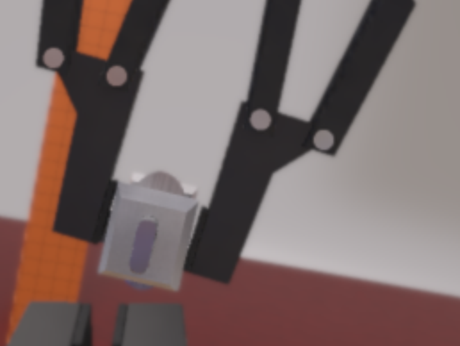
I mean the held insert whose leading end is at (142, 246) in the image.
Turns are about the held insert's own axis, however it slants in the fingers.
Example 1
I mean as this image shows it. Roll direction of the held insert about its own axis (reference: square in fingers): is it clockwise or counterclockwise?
Counterclockwise
